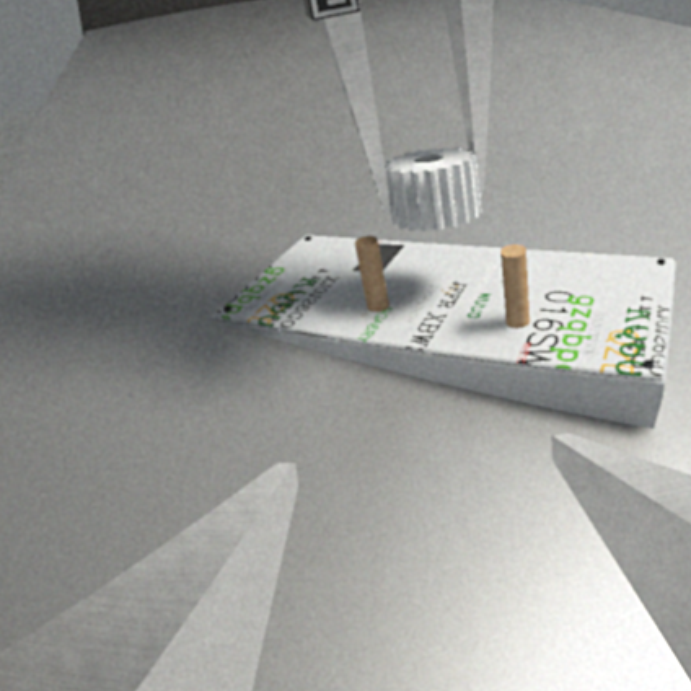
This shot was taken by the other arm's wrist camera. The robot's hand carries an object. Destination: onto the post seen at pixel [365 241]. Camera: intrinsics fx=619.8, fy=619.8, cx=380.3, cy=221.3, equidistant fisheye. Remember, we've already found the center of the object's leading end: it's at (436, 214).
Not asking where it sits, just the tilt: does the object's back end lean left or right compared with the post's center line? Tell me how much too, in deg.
Right, 0.7°
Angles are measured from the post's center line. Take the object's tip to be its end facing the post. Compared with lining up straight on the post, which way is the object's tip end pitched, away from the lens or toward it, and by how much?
Toward the lens, 4.8°
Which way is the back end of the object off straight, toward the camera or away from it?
Away from the camera, by 4.8°.
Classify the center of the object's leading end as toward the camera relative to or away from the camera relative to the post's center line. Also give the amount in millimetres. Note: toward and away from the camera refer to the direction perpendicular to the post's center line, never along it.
Away, 5 mm
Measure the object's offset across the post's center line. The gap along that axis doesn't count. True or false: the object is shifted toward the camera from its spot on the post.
False
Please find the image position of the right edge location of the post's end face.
(377, 239)
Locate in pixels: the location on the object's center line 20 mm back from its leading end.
(430, 168)
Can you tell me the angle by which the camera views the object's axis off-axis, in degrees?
71.0°
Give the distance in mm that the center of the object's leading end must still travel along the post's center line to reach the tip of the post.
4 mm
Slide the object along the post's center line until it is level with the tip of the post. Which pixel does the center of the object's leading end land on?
(437, 223)
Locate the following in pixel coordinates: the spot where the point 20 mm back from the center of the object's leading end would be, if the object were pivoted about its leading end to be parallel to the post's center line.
(430, 169)
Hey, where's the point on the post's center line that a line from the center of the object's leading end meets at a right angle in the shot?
(364, 232)
